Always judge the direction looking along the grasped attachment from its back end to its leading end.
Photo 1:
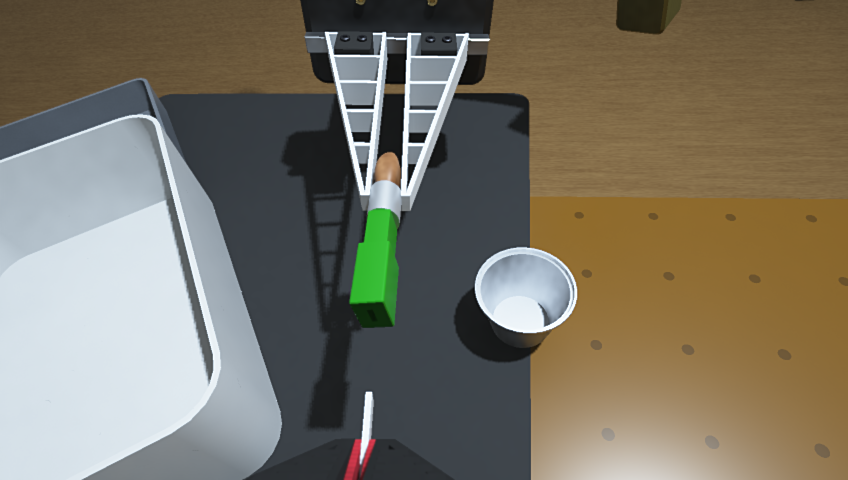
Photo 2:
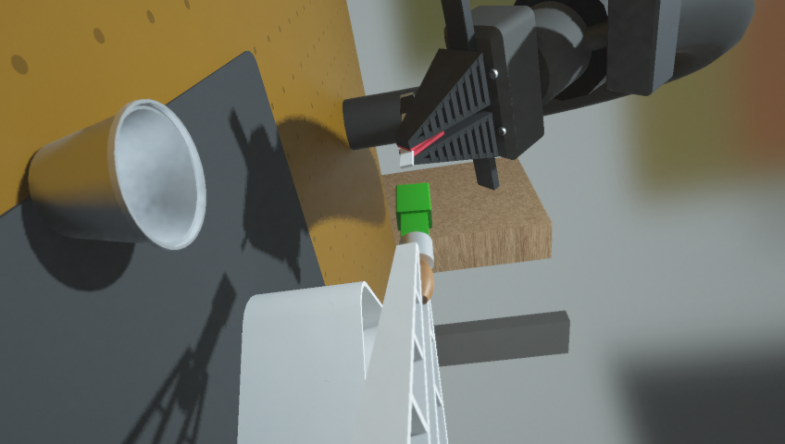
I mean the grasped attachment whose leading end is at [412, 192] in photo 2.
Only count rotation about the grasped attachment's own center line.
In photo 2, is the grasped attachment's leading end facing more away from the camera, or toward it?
away
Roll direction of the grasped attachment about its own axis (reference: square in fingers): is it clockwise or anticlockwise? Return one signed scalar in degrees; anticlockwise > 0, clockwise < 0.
-10
